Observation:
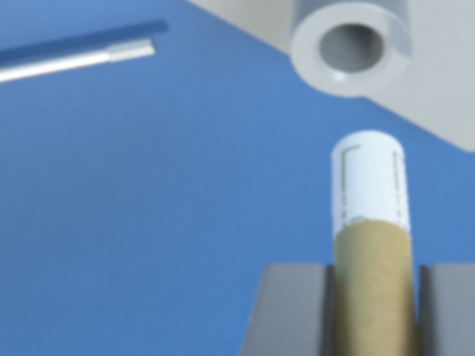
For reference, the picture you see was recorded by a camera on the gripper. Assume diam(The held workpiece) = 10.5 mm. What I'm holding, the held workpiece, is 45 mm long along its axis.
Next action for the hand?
Shift the held workpiece 1.9 mm left. Then push it straight in.
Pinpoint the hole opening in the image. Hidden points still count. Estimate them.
(351, 52)
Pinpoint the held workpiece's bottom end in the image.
(367, 154)
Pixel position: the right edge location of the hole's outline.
(385, 51)
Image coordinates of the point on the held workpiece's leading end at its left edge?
(333, 155)
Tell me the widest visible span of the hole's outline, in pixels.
66
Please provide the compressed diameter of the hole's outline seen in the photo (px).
50
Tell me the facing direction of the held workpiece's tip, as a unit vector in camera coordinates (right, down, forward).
[-0.04, -0.62, 0.78]
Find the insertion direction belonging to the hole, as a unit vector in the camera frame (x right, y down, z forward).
[-0.04, -0.62, 0.79]
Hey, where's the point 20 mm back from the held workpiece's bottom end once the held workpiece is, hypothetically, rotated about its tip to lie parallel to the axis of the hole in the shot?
(372, 265)
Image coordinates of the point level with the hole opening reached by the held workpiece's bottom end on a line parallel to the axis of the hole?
(363, 54)
